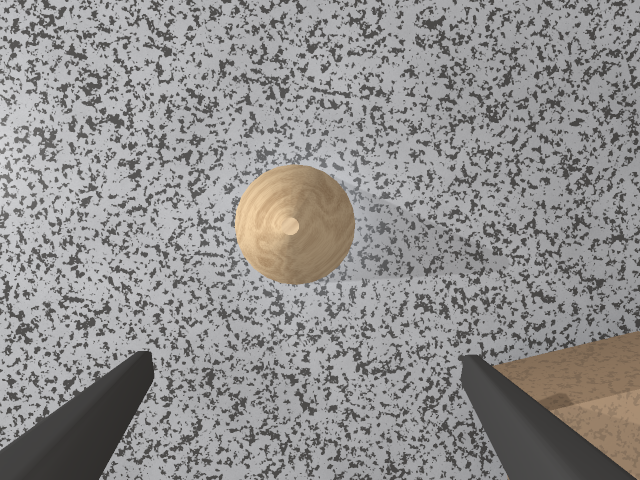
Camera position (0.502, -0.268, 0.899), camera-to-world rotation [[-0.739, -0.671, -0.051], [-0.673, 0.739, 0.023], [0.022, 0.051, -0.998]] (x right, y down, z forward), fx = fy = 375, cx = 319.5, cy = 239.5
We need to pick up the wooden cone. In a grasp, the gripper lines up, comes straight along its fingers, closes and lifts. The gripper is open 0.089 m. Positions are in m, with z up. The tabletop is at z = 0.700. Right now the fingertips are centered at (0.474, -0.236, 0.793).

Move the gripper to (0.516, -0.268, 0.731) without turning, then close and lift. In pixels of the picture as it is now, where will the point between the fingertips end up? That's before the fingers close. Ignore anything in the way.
(289, 197)

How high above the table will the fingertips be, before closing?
0.031 m

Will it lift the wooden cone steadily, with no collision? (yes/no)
no
